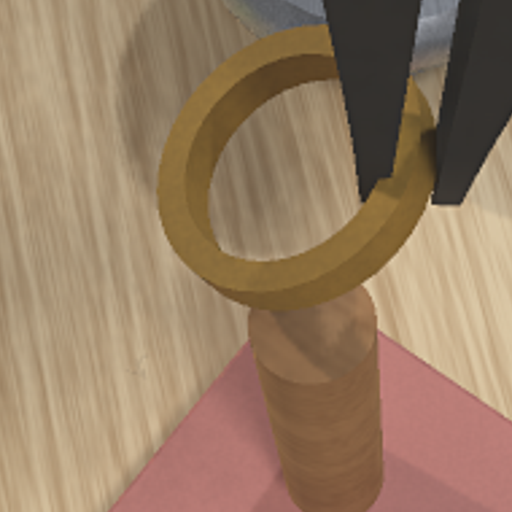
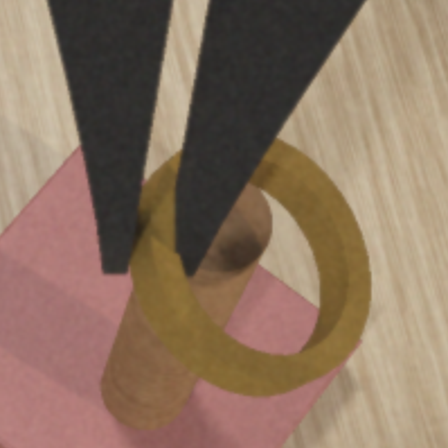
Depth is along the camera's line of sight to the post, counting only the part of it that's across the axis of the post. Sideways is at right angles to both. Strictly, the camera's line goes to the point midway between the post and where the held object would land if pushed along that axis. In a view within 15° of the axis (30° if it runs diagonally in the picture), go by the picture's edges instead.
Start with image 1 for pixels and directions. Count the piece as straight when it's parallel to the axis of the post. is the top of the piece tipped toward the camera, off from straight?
no
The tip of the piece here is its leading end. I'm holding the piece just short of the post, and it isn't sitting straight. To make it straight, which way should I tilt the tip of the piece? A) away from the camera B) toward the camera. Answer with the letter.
A
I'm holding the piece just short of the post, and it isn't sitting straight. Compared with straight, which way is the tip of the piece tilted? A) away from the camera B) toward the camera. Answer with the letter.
B
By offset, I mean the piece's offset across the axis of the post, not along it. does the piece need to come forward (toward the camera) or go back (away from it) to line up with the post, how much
forward, 11.6 mm
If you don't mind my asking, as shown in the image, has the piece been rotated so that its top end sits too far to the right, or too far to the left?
Its top end sits 21° too far to the left.
